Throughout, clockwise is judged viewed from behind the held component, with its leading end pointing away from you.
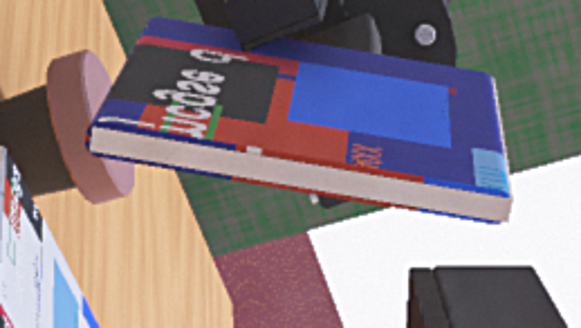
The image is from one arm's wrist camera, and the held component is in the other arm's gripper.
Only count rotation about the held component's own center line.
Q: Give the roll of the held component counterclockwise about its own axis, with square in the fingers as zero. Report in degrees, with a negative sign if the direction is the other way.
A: 32
